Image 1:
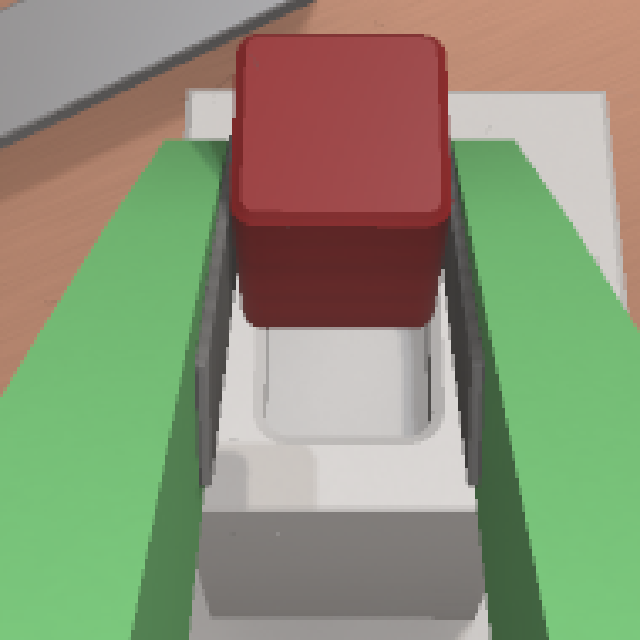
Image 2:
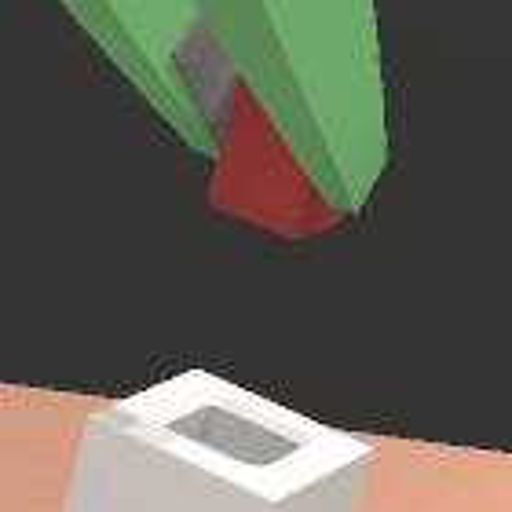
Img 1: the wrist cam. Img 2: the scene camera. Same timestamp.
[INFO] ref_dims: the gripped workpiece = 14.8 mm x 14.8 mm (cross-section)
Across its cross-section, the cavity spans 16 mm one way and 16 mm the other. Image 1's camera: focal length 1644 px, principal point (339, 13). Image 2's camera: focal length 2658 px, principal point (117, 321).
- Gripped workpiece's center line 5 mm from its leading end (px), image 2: (282, 180)
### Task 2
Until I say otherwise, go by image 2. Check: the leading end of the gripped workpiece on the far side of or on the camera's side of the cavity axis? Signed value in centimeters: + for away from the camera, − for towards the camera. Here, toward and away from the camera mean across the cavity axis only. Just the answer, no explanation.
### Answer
-0.2
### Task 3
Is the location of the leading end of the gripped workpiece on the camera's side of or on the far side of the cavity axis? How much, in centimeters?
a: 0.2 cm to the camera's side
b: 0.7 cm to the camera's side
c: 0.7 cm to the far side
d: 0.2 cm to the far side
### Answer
a
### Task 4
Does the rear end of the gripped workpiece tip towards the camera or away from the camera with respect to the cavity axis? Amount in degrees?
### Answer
0 degrees
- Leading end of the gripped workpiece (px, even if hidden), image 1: (338, 242)
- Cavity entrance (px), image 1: (348, 351)
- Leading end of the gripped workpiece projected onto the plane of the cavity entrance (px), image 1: (334, 384)
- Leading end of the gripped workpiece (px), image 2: (273, 214)
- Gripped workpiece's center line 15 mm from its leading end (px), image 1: (340, 157)
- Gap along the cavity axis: 3.3 cm
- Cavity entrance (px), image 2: (233, 430)
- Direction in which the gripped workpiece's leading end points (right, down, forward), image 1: [-0.01, 0.52, 0.85]
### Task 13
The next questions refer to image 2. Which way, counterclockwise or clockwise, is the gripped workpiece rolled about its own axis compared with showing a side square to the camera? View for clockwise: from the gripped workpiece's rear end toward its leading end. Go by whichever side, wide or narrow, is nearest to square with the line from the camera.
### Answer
Clockwise
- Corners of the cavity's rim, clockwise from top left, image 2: (158, 421), (213, 396), (307, 439), (254, 465)
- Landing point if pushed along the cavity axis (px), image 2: (214, 431)
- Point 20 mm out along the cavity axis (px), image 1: (351, 270)
